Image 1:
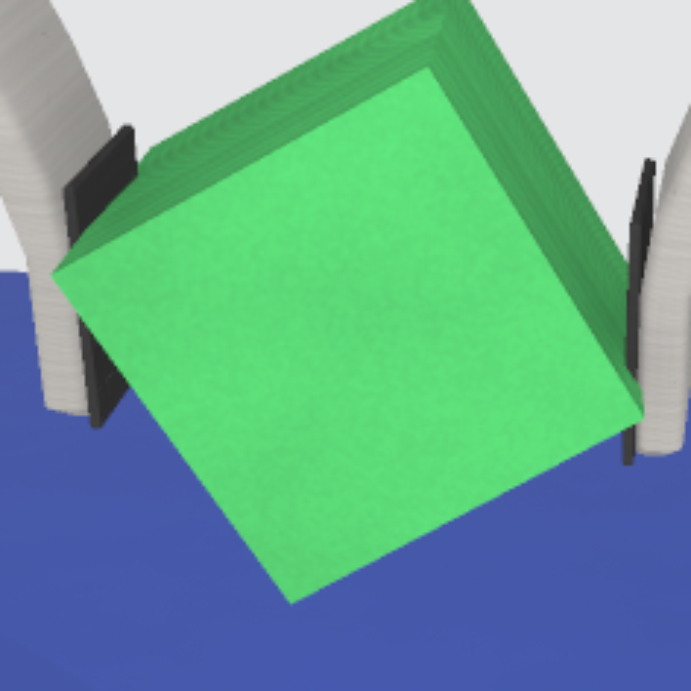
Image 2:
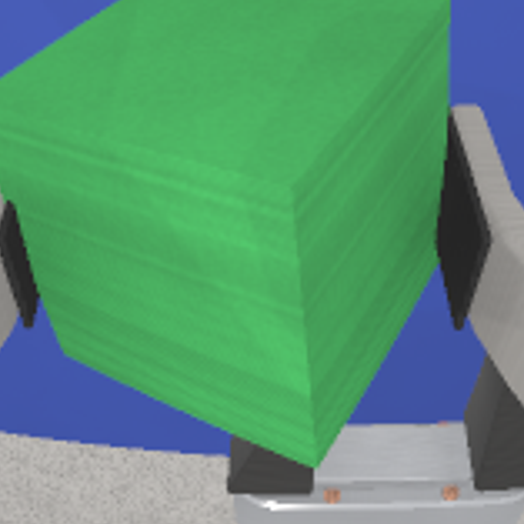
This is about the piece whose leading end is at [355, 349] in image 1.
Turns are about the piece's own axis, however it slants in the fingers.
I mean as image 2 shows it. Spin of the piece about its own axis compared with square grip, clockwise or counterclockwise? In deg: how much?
Clockwise, 31 degrees
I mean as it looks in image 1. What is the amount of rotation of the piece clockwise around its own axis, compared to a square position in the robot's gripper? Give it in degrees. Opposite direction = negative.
-31
